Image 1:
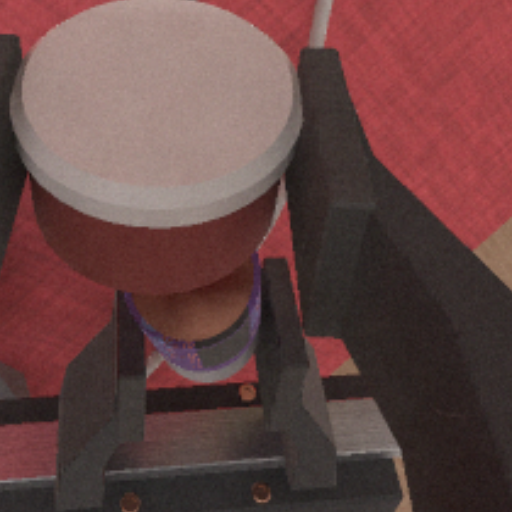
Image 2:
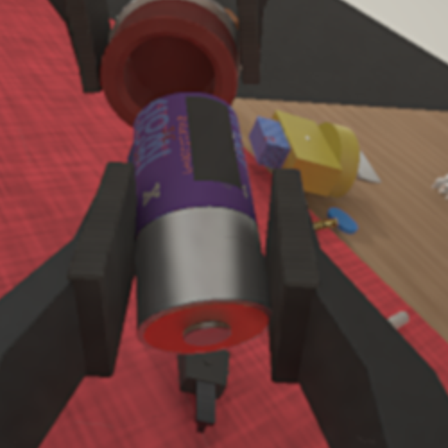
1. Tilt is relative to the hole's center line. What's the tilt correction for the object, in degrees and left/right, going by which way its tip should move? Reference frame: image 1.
6° right
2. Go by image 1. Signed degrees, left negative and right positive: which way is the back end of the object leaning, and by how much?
+6°
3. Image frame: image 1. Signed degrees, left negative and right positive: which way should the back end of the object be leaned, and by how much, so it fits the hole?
-6°
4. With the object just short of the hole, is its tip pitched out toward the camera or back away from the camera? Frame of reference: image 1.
Out toward the camera
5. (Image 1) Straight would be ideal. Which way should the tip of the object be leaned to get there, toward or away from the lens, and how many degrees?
Away from the lens, 19°
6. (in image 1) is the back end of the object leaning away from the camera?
yes
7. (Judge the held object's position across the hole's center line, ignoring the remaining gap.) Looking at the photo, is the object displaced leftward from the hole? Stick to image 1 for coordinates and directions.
No
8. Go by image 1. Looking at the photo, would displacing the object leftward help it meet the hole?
Yes
